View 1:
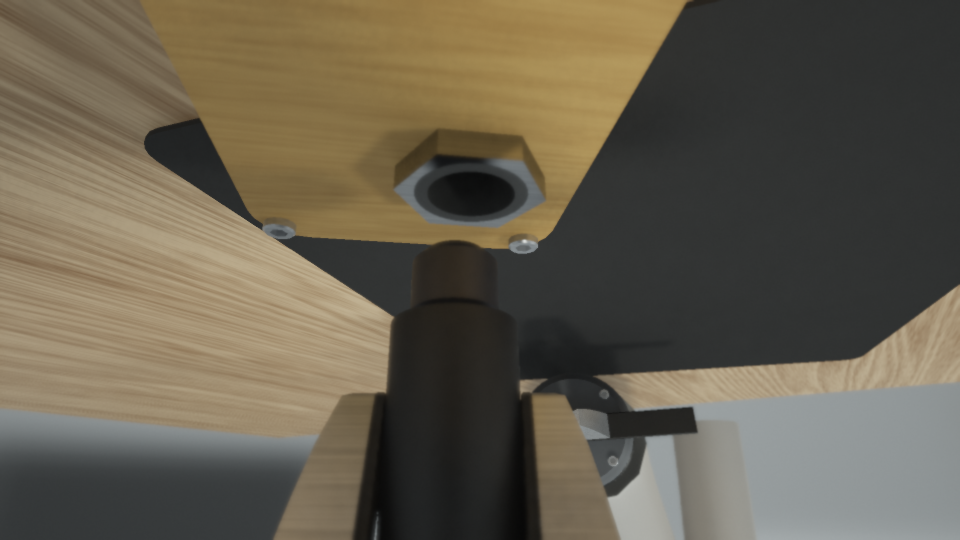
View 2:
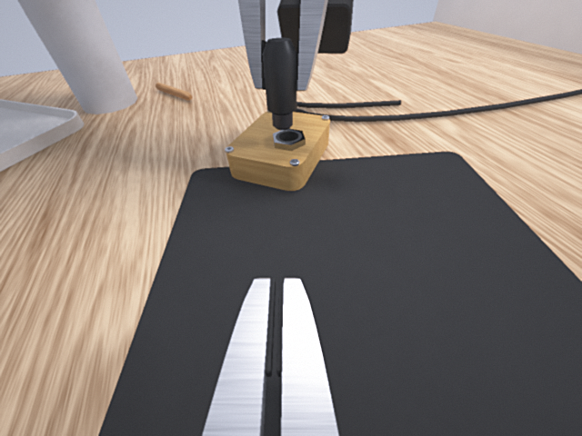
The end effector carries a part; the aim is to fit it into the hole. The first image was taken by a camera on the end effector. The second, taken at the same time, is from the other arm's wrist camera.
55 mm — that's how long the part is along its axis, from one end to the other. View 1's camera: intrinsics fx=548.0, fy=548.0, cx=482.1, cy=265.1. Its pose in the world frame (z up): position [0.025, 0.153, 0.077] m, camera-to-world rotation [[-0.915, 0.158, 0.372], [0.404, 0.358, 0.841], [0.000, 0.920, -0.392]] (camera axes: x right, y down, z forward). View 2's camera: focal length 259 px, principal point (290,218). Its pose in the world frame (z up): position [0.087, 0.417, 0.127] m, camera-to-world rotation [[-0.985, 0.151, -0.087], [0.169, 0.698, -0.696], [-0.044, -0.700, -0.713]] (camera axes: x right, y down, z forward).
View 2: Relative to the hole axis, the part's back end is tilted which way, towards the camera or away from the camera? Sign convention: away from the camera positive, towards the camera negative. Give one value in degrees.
+3

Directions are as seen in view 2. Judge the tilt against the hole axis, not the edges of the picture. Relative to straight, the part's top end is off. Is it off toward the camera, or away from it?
away

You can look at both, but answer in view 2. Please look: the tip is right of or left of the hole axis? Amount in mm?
4.1 mm left

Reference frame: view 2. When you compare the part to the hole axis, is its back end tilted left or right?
right

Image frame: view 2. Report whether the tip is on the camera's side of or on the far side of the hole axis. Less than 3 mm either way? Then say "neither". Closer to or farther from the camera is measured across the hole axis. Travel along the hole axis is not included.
camera's side

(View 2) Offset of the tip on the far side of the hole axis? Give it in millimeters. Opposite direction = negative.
-3.8
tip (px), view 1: (455,254)
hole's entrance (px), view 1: (471,195)
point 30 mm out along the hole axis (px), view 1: (469,359)
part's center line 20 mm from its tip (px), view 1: (454,361)
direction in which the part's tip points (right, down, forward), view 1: [-0.01, -0.90, 0.44]
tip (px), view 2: (282,127)
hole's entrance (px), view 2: (288,136)
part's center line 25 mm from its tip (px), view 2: (281,91)
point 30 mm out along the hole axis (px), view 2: (286,96)
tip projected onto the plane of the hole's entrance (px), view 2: (283,138)
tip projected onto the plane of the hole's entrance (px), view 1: (456,208)

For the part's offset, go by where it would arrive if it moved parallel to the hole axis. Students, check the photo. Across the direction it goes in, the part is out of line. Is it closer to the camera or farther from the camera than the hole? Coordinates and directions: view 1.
Farther
